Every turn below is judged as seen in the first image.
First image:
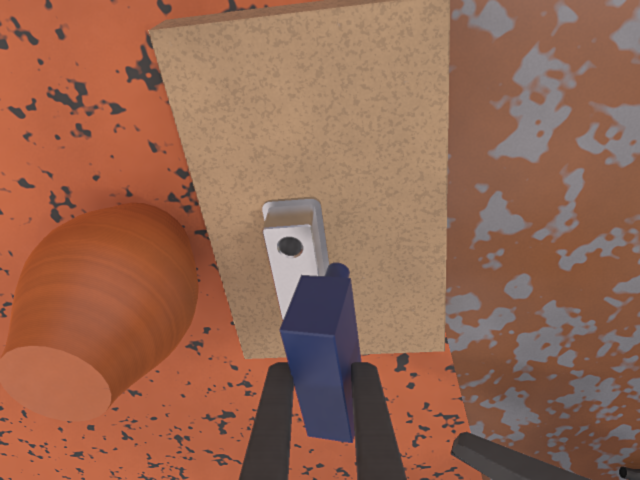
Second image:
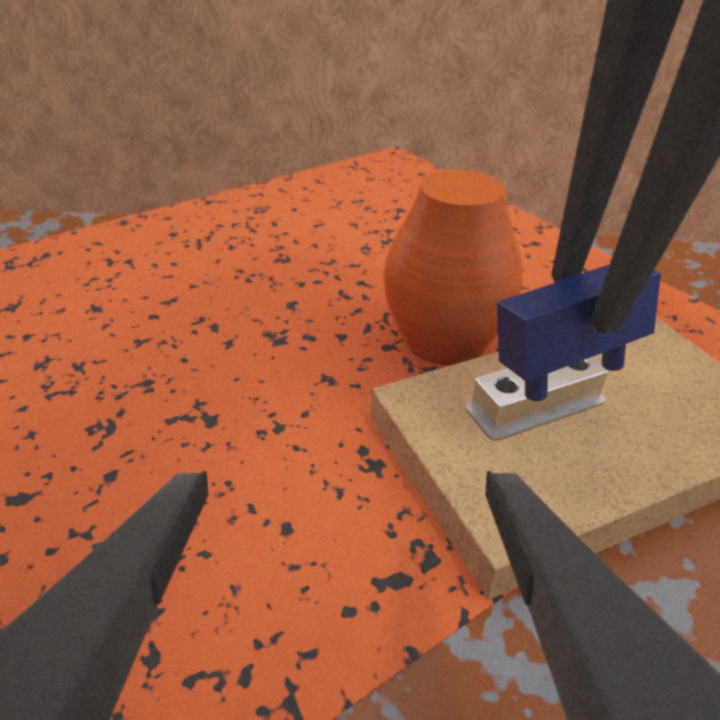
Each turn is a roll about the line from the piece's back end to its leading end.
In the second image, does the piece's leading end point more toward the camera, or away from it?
away

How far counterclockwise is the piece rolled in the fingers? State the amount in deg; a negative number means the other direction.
8

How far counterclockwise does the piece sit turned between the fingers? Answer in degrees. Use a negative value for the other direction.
8
